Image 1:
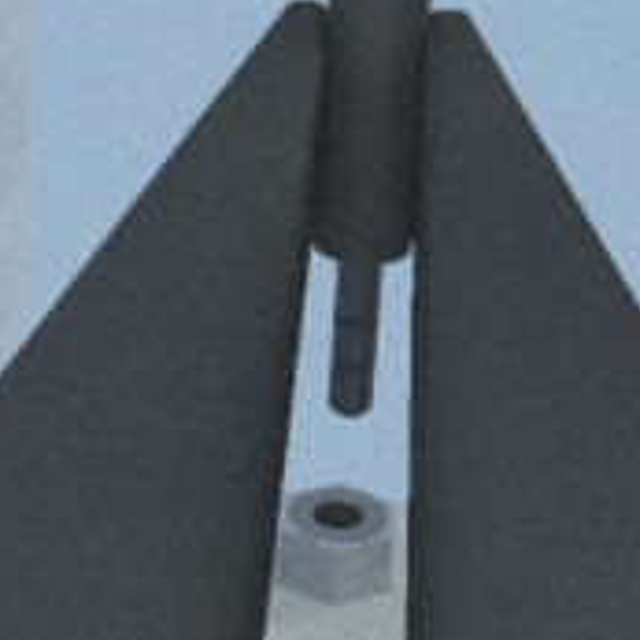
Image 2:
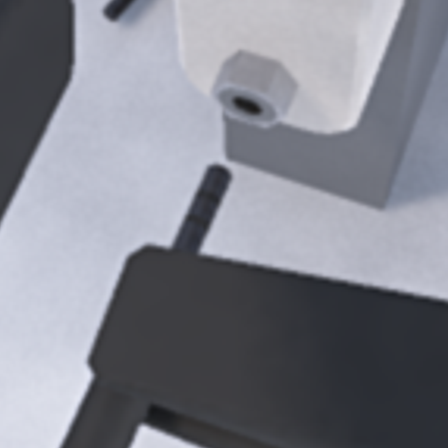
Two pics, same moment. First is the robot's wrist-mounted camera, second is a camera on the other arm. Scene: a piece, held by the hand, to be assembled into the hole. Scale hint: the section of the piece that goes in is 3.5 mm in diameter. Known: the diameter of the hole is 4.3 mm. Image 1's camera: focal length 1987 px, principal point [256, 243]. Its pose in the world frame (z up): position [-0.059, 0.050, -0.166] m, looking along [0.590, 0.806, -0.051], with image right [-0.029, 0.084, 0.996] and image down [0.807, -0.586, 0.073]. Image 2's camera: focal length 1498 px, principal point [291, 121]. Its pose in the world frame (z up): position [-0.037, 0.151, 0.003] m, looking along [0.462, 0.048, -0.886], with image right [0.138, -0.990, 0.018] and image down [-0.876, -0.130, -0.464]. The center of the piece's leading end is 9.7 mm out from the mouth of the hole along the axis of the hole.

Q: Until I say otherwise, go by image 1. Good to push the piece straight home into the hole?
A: Yes. It's lined up and straight, so guide it straight in.
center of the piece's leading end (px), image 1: [349, 410]
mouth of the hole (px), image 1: [337, 515]
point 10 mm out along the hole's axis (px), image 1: [345, 406]
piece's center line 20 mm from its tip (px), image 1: [366, 171]
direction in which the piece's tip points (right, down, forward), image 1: [-0.05, 0.92, 0.39]
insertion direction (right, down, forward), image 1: [-0.05, 0.91, 0.41]
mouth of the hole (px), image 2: [247, 105]
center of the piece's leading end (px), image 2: [221, 169]
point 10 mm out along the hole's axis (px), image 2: [219, 171]
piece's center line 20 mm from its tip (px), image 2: [158, 309]
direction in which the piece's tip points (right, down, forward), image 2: [0.36, -0.82, 0.44]
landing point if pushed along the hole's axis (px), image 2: [248, 105]
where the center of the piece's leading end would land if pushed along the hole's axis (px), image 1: [341, 517]
